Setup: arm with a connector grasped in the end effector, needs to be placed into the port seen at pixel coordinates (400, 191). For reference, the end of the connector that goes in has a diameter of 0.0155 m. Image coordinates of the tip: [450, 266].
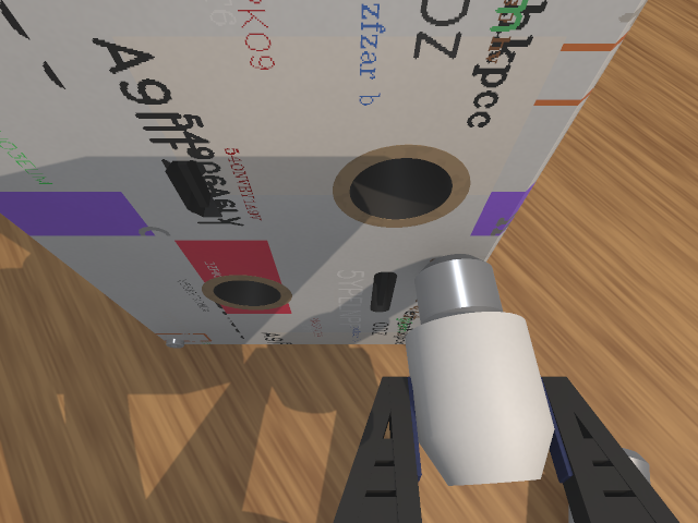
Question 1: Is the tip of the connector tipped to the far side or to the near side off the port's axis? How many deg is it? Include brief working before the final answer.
Tip at [450, 266]
30 mm back along its center line: [481, 422]
If it were straight, that would be at [469, 422]
The difference has a component of 0.3 px to the far side
At about 0.77 px/mm, that's 0.3 / 0.77 = 0.4 mm
Its back end leans asin(0.4 / 30) = 1° that way, so its tip points to the near side
Final answer: near side, 1 deg
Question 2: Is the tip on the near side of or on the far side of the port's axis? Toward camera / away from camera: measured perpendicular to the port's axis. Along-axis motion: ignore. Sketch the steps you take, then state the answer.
Tip at [450, 266], port at [400, 191]
Gap along the axis ≈ 1.5 mm
Pushed straight in, it lands at [450, 260]
Its miss has a component of 72.0 px to the far side
Scale that way ≈ 2.83 px/mm
Offset = 72.0 / 2.83 = 25.4 mm
Final answer: far side
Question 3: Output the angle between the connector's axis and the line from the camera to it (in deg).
65 deg
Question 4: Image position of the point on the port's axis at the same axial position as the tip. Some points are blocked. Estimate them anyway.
[400, 199]
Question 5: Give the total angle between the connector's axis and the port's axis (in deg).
4 deg
